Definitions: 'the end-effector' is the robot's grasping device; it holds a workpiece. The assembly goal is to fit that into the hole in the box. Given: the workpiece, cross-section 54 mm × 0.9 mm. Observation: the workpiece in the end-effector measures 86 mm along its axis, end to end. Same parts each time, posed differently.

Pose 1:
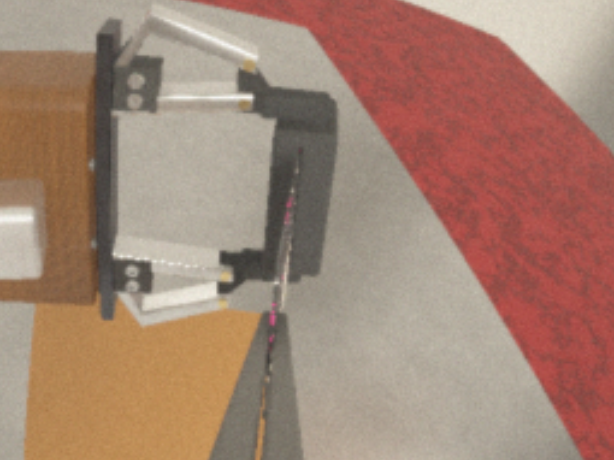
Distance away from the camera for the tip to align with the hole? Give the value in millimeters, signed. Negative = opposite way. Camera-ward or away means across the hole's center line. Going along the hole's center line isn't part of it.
0.1

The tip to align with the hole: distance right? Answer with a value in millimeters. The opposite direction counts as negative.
0.0

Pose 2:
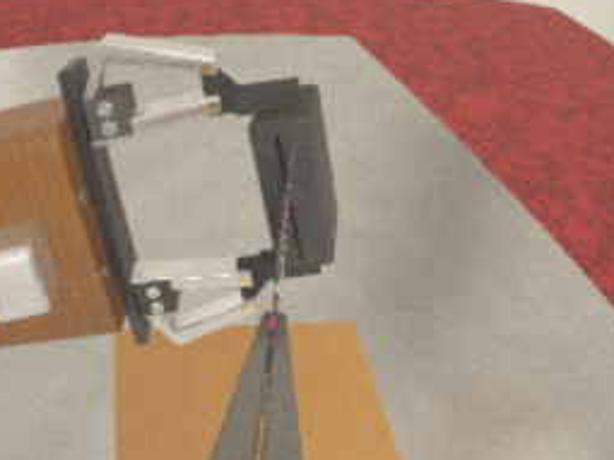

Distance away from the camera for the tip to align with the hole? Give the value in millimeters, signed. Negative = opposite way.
0.0

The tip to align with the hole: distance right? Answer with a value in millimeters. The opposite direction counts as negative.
0.0

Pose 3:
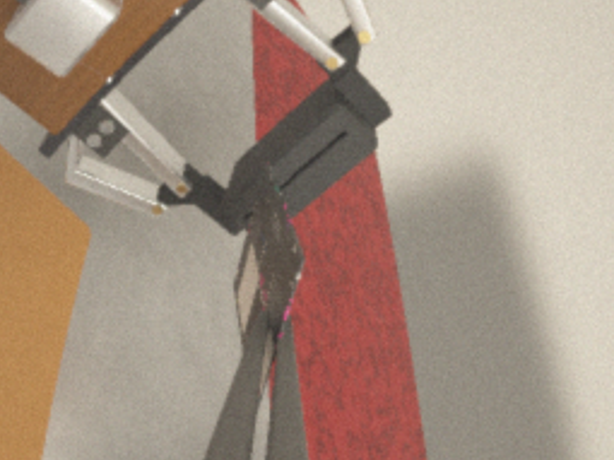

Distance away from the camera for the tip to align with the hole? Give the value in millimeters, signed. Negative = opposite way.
-19.8

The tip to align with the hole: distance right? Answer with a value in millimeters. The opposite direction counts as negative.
13.2

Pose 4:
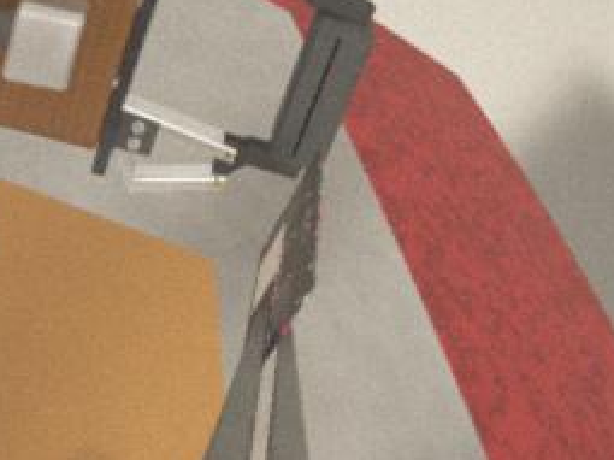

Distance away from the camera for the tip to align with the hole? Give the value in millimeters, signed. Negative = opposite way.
-30.5

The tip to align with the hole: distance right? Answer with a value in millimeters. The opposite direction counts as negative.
5.4

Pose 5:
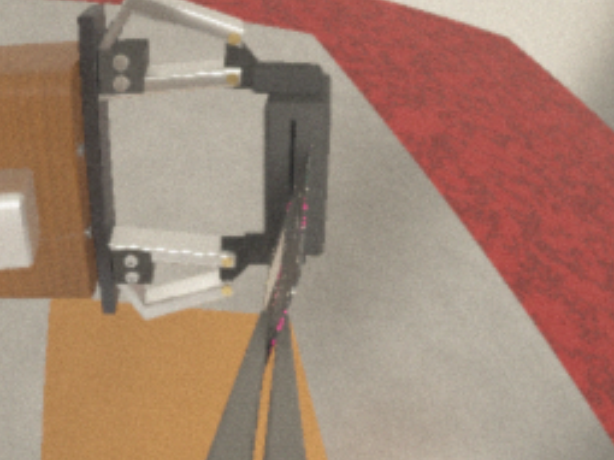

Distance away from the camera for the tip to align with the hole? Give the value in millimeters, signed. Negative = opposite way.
-7.2
